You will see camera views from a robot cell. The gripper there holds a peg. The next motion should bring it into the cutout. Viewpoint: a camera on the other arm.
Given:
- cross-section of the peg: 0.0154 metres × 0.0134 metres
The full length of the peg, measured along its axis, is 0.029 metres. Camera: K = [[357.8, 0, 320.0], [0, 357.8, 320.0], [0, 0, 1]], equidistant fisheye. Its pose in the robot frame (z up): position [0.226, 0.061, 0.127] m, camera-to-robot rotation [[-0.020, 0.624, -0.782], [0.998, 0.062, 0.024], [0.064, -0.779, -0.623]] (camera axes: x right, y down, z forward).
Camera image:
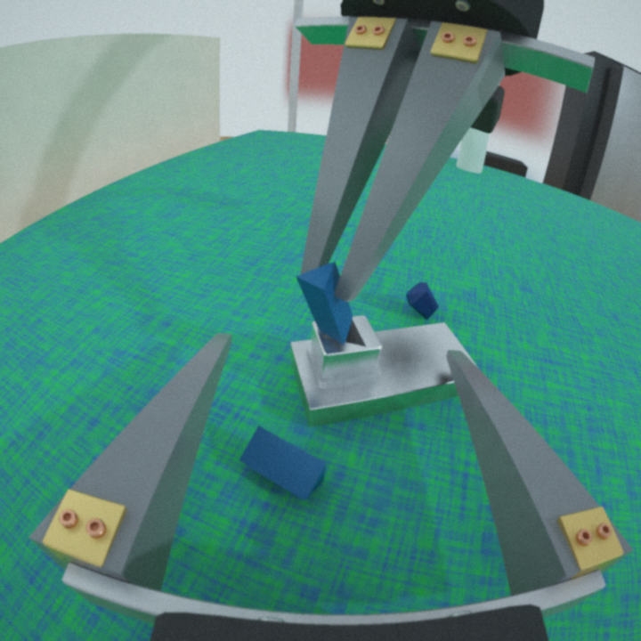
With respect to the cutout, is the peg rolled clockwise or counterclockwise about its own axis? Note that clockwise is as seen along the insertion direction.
Clockwise
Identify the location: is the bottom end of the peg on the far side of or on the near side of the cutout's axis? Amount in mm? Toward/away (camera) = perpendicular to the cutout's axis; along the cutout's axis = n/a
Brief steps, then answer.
Lower end at [338, 330], cutout at [346, 333]
Gap along the axis ≈ 2.8 mm
Pushed straight in, it lands at [337, 335]
Its miss has a component of 3.0 px to the near side
Scale that way ≈ 1.57 px/mm
Offset = 3.0 / 1.57 = 1.9 mm
Answer: Near side, 1.9 mm
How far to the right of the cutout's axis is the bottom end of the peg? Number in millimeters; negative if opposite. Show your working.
Lower end at [338, 330], cutout at [346, 333]
Gap along the axis ≈ 2.8 mm
Pushed straight in, it lands at [337, 335]
Its miss has a component of 8.5 px left
Scale that way ≈ 2.42 px/mm
Offset = 8.5 / 2.42 = 3.5 mm
Answer: -3.5
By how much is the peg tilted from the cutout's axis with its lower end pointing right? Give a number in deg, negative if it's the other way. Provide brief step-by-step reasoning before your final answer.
Lower end at [338, 330]
20 mm back along its center line: [325, 294]
If it were straight, that would be at [343, 289]
The difference has a component of 17.5 px left
At about 2.69 px/mm, that's 17.5 / 2.69 = 6.5 mm
Its back end leans asin(6.5 / 20) = 19° that way, so its lower end points right
Answer: 19
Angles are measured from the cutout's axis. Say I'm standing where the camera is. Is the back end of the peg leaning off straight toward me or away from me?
Toward
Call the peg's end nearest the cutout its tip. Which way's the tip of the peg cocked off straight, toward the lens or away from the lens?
Away
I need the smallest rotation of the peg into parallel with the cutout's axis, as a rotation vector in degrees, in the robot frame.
[-20, -6, 0]
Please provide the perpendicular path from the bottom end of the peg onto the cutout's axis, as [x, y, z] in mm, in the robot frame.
[-1.5, 3.7, 0.0]
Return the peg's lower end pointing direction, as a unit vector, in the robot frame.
[-0.11, 0.34, -0.93]
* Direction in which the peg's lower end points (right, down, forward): [0.28, 0.68, 0.67]
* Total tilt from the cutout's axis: 21°
